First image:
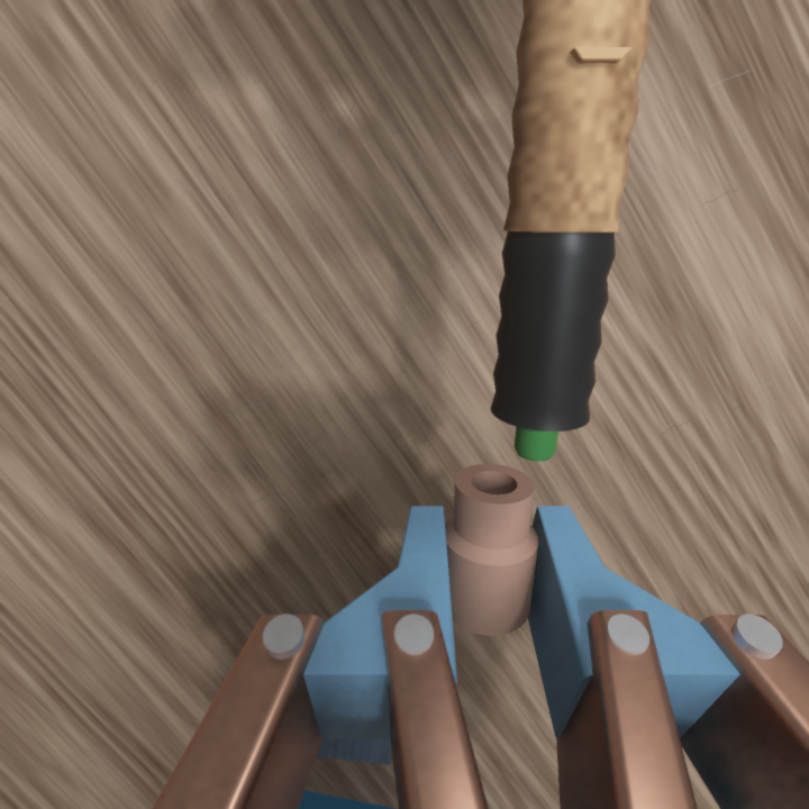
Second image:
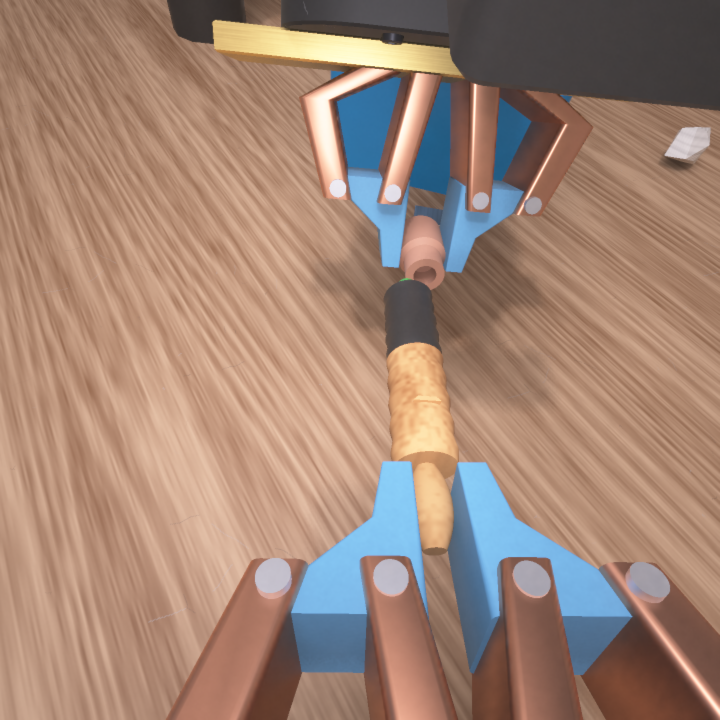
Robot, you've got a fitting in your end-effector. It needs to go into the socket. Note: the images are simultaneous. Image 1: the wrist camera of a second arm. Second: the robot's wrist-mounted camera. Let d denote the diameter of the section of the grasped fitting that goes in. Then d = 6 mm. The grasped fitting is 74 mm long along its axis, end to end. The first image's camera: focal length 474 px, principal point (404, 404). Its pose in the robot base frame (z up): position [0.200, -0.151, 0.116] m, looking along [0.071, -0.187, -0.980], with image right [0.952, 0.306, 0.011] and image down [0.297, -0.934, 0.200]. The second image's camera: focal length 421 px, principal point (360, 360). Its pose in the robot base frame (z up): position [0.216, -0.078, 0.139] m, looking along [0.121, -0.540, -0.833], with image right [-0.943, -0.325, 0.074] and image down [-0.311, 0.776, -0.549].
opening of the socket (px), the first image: (494, 482)
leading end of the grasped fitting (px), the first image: (534, 453)
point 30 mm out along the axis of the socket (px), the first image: (510, 274)
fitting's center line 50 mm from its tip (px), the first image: (580, 42)
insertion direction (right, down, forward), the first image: [0.00, 0.93, 0.36]
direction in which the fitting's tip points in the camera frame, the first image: [0.00, 0.93, 0.36]
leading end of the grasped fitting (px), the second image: (406, 285)
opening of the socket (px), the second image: (424, 275)
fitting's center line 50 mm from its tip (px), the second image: (421, 430)
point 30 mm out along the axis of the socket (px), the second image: (436, 347)
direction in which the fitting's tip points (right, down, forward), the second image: [0.01, -0.73, 0.68]
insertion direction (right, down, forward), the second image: [0.01, -0.73, 0.68]
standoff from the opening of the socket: 4.5 mm
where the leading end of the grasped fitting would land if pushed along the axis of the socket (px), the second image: (405, 276)
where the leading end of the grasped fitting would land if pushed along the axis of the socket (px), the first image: (531, 479)
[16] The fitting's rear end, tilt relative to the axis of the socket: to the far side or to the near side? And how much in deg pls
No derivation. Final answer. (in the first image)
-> 0°
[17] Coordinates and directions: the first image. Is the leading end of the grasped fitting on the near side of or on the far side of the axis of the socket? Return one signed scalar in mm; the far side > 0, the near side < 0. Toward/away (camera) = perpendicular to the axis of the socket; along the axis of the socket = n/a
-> +2.2
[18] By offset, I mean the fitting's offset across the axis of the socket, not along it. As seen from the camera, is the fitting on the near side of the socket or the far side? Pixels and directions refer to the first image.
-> far
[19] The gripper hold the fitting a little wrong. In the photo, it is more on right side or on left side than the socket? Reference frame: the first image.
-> Right side
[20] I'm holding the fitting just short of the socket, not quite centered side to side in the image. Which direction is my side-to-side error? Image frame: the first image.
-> Rightward.
